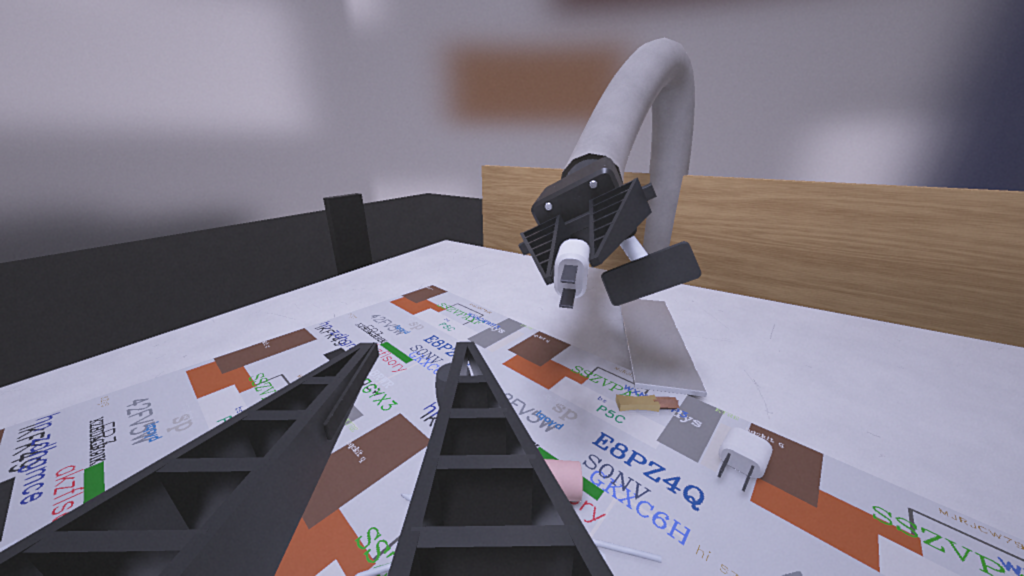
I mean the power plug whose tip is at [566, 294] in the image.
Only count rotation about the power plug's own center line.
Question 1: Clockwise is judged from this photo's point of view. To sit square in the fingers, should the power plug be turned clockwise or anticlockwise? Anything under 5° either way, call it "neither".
Anticlockwise

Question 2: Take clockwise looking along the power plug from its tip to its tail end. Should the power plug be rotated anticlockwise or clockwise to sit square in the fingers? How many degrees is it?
29° anticlockwise
